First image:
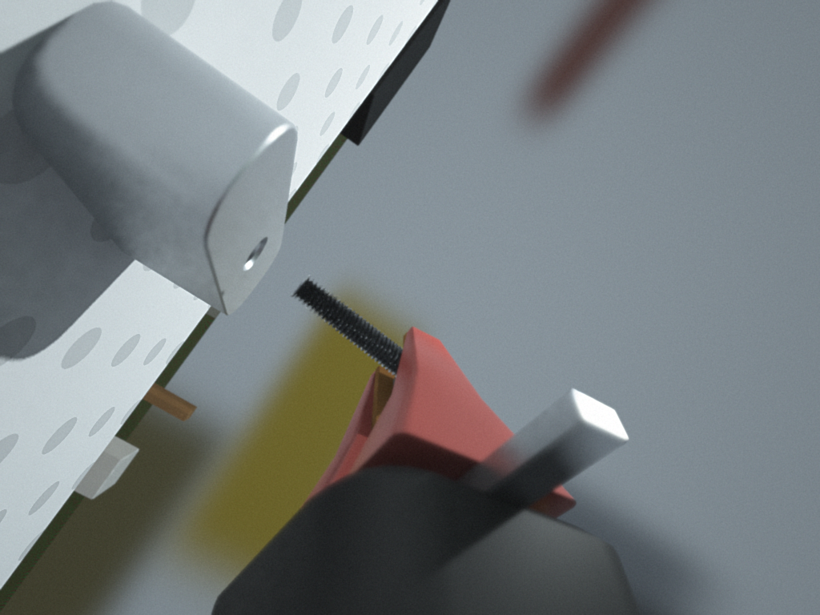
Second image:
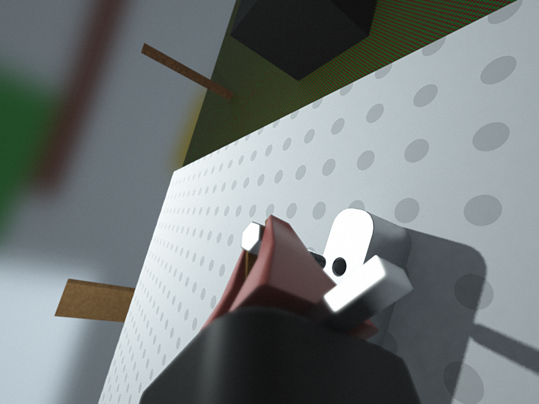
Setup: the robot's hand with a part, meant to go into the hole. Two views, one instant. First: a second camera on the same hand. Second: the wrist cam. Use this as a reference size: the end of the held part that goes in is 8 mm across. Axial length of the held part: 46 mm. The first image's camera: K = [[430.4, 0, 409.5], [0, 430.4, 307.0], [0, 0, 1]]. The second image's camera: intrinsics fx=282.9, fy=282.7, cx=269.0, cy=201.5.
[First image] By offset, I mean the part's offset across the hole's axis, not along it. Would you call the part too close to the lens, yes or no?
Yes

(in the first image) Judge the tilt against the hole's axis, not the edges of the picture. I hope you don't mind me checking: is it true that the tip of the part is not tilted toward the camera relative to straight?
No

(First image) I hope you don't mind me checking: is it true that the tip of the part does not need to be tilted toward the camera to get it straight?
Yes

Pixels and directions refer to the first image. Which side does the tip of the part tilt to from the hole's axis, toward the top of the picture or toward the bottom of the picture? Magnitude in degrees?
5 degrees up

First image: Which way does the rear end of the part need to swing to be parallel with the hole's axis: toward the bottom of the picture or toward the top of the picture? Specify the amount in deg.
5 degrees up

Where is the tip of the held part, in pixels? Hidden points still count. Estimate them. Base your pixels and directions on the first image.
[299, 285]

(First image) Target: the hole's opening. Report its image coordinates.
[255, 253]

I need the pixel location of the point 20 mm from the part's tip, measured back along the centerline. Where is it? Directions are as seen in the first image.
[357, 330]

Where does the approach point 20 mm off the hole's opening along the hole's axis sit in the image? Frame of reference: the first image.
[319, 295]

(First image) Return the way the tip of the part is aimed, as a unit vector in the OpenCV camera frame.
[-0.76, -0.62, -0.21]

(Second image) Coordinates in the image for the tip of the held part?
[320, 263]

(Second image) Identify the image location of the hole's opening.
[339, 266]

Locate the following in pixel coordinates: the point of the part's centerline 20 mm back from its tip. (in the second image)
[293, 252]

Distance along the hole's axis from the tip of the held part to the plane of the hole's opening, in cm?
1.41 cm

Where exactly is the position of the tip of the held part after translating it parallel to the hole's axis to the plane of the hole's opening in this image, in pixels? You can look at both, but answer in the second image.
[339, 268]

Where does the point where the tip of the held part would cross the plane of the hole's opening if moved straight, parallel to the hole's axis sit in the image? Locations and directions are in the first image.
[253, 255]
